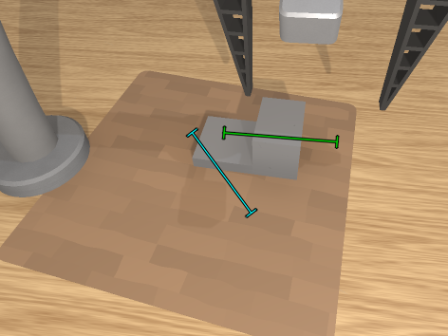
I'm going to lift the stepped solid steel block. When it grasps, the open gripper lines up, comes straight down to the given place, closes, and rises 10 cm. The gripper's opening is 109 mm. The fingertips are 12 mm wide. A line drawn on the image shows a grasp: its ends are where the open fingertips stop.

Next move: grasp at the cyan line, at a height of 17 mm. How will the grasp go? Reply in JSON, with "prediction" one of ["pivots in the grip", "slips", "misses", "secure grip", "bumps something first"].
{"prediction": "misses"}
